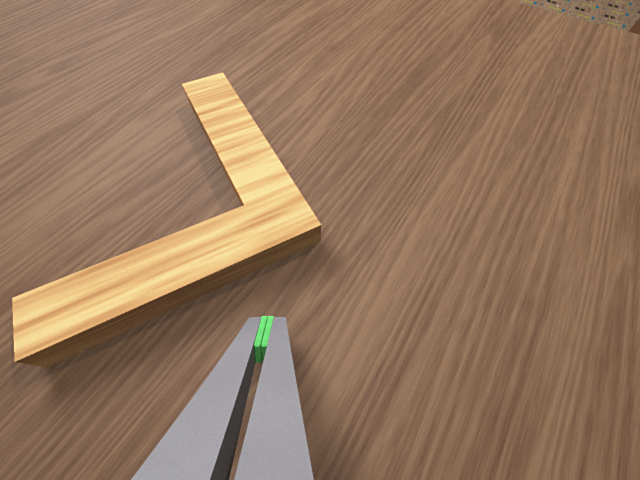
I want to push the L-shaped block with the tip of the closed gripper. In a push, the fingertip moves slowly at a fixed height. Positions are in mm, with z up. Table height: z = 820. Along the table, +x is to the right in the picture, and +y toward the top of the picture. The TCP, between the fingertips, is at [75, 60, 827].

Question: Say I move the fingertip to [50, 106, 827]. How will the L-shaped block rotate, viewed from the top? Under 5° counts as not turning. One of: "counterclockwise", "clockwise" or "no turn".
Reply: no turn

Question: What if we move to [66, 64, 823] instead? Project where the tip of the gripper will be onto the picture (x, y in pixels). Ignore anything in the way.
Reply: [250, 315]

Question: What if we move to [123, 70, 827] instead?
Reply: [378, 301]

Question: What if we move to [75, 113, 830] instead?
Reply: [276, 216]

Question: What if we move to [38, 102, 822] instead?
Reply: [204, 243]

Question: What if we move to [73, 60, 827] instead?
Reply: [262, 323]
